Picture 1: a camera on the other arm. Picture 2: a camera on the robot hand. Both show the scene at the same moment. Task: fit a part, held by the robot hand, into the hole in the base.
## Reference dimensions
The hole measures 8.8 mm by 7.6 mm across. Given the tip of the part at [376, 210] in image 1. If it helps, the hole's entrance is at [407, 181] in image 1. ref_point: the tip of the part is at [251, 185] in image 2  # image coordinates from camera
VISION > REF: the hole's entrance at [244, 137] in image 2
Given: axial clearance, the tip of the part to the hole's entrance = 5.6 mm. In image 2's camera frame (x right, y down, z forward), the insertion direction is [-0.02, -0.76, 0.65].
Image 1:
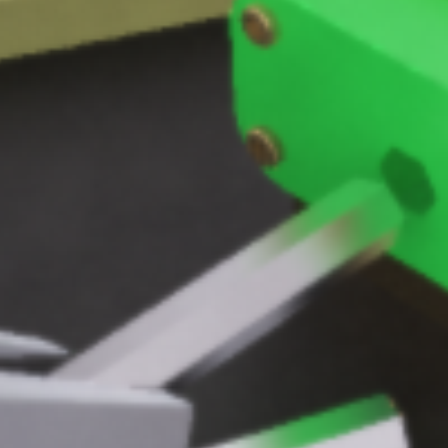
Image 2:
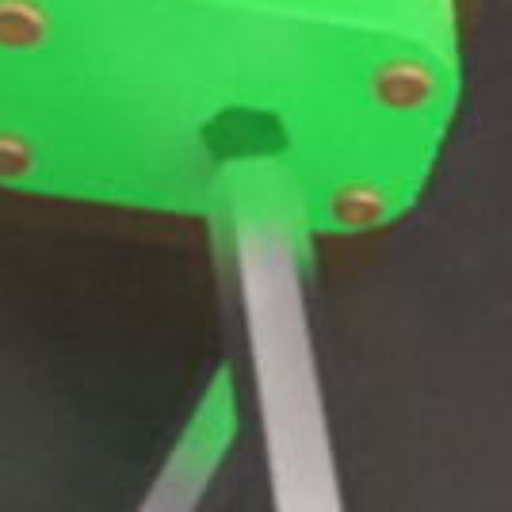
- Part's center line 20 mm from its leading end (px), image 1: [259, 287]
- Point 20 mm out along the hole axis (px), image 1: [275, 272]
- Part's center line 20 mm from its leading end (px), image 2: [279, 353]
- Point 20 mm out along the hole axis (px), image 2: [235, 317]
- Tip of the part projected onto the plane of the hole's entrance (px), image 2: [253, 138]
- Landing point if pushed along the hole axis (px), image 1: [413, 185]
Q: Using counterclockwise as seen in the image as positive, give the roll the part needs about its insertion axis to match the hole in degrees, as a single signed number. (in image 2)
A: -13
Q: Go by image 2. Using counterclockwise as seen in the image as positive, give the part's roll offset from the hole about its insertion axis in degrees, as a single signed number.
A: 13
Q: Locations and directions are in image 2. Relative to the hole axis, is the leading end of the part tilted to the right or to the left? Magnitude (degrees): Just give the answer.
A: 8 deg left
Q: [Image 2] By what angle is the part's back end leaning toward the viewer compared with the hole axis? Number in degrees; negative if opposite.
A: 8
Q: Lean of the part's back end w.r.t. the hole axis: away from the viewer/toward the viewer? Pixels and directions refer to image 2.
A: Toward
